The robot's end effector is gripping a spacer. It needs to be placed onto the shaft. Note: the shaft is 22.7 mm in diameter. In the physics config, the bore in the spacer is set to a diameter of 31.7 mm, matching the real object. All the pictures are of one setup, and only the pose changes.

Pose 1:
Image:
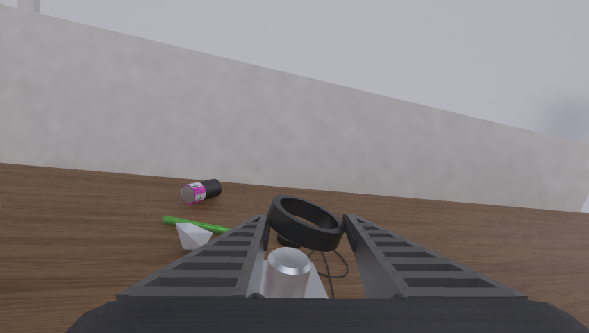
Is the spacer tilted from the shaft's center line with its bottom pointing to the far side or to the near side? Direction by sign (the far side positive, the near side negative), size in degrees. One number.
-4

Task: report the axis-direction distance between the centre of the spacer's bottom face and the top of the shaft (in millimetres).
14.0 mm

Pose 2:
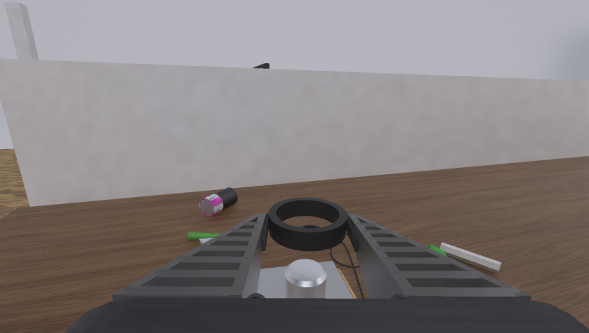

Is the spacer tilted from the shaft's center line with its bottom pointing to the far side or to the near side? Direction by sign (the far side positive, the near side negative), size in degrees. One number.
0

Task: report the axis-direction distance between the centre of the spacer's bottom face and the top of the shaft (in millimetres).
23.8 mm

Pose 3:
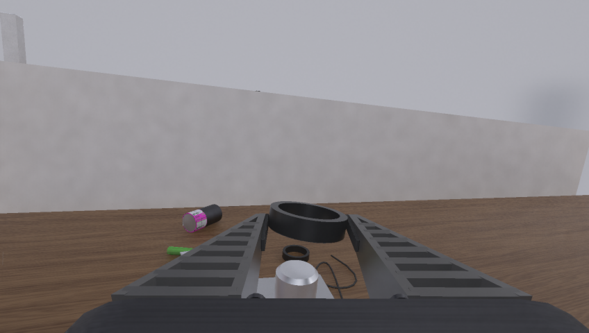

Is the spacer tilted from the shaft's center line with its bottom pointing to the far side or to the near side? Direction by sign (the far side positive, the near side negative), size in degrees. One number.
-7

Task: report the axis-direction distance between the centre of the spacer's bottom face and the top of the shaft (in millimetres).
23.2 mm

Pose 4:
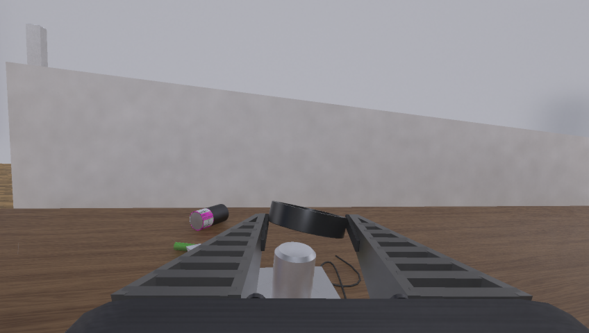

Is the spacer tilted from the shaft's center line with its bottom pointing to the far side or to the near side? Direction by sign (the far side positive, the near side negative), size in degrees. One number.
-15

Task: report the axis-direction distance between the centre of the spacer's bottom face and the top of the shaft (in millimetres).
15.3 mm

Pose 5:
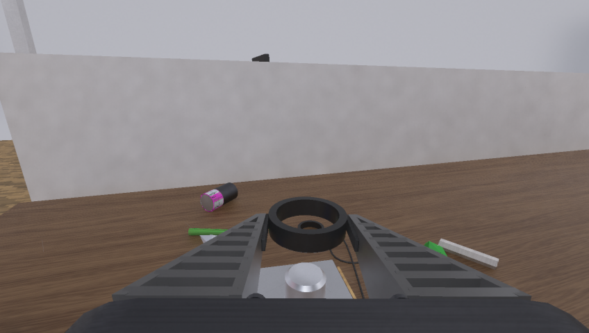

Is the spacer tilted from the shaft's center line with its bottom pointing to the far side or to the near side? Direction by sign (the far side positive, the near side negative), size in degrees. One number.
0

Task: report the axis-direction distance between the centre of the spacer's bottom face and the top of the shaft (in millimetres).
27.0 mm

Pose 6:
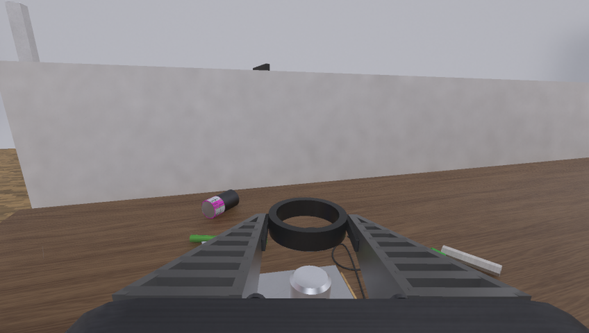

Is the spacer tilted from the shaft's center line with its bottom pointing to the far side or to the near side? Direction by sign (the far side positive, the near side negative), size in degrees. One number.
0

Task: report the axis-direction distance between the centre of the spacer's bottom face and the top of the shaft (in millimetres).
28.3 mm

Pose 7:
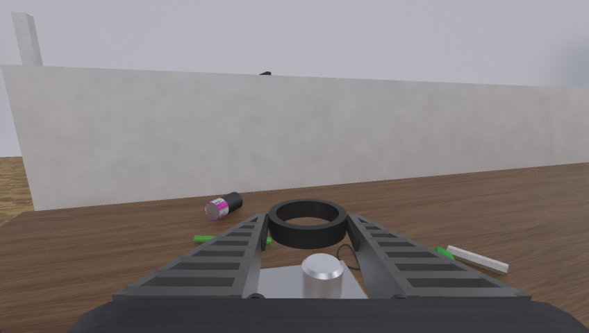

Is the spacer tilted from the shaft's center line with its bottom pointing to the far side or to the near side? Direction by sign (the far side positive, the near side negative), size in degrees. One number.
-1

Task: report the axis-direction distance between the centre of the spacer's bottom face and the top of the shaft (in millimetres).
21.5 mm

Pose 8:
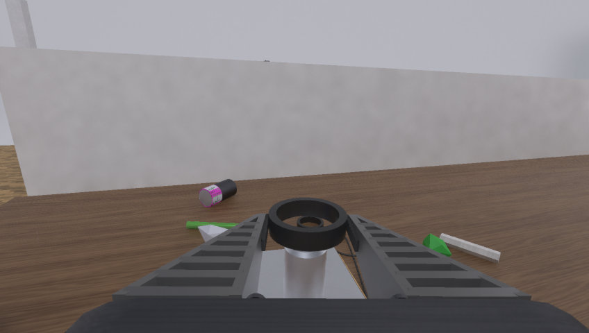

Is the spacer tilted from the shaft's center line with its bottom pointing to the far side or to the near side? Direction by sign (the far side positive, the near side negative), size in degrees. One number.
0

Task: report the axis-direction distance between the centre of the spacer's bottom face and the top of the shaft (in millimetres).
8.9 mm
